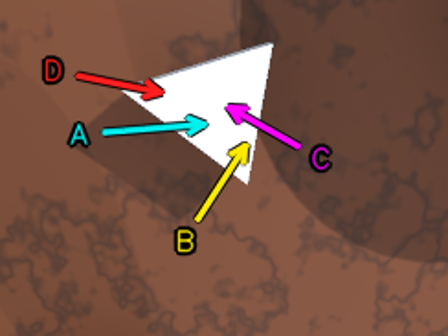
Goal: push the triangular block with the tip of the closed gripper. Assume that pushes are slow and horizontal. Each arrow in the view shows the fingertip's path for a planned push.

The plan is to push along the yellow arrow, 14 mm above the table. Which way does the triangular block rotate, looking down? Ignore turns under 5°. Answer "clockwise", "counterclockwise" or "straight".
counterclockwise
